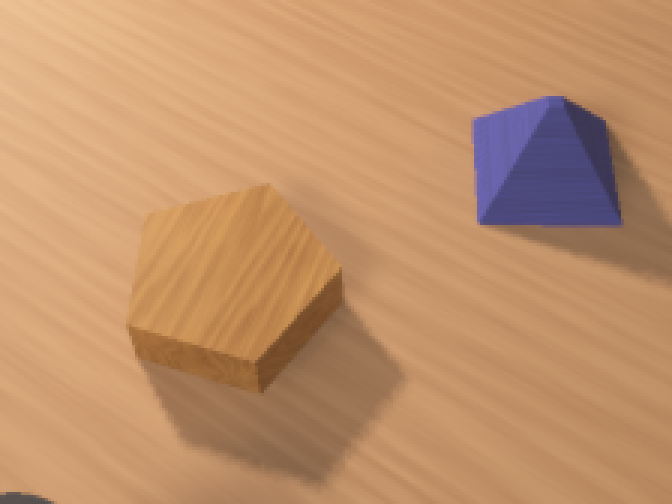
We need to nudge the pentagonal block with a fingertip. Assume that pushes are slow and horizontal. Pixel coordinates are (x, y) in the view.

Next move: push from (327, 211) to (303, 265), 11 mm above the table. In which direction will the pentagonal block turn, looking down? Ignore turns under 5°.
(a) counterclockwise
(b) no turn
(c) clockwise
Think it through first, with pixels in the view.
In the view, it goes mostly down.
The center of mass is at (231, 284).
The push's line passes right of the center of mass.
Pushing down, right of the center of mass, turns it clockwise.
Answer: c
